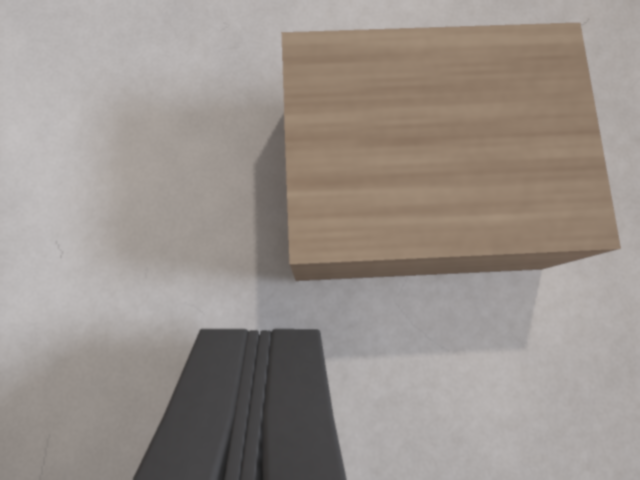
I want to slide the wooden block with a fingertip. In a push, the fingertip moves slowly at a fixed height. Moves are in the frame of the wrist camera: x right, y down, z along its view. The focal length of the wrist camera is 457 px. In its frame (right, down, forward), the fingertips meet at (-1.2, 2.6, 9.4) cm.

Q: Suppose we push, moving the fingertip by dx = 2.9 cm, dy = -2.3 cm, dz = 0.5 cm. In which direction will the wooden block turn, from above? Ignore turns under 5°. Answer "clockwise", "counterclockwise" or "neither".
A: neither
